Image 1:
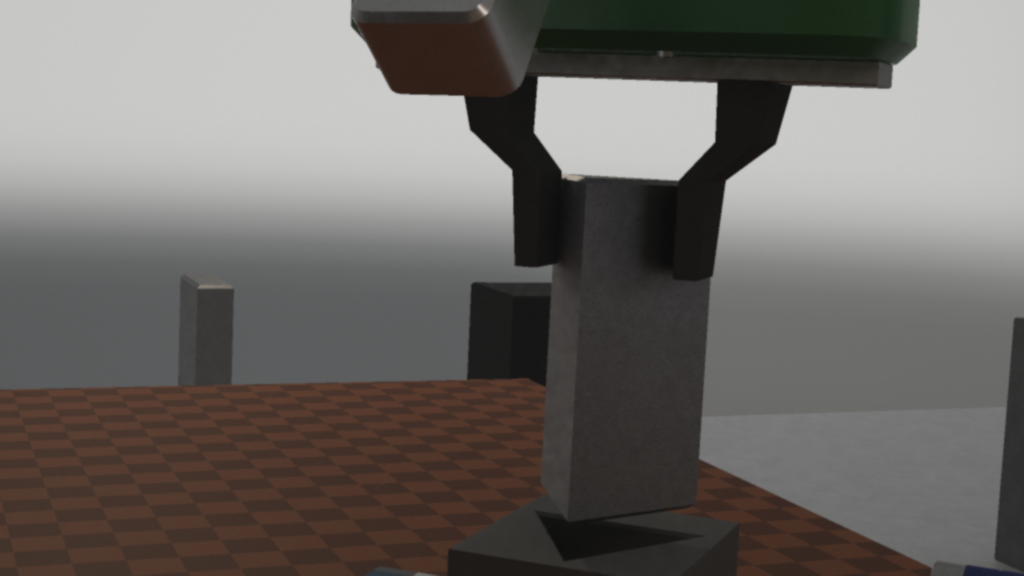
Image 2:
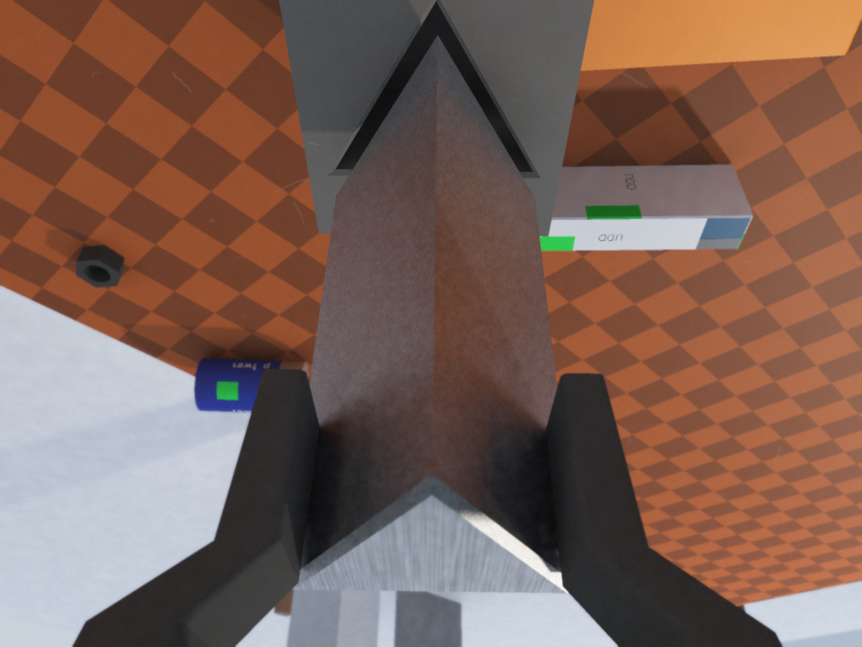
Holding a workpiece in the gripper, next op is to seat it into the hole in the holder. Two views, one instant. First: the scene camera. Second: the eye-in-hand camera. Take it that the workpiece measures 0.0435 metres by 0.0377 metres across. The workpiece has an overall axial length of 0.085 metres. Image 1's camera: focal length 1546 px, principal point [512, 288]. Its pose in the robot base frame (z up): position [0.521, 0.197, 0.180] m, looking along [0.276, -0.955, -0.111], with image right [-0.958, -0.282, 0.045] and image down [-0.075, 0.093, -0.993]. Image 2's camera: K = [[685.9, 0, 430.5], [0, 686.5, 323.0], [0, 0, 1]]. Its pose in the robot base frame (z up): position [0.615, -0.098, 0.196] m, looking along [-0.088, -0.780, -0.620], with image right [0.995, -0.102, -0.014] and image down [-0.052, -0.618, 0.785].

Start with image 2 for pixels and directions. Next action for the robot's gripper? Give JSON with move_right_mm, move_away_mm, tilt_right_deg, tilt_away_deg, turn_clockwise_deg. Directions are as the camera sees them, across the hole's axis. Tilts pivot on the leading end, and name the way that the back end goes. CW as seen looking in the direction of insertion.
{"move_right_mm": -0.4, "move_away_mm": 0.0, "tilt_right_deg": 0, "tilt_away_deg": -1, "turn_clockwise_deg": 0}
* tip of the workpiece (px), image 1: [601, 506]
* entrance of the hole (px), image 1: [600, 535]
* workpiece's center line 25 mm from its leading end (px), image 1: [606, 411]
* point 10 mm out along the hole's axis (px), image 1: [602, 497]
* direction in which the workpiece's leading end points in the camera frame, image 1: [-0.05, 0.99, 0.09]
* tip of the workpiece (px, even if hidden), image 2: [436, 147]
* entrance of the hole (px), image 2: [434, 124]
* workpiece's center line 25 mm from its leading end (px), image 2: [435, 234]
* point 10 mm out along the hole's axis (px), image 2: [434, 154]
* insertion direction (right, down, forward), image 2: [0.01, -0.78, 0.62]
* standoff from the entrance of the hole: 7 mm
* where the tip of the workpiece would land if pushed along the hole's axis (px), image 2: [436, 125]
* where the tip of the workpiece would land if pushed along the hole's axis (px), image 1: [599, 534]
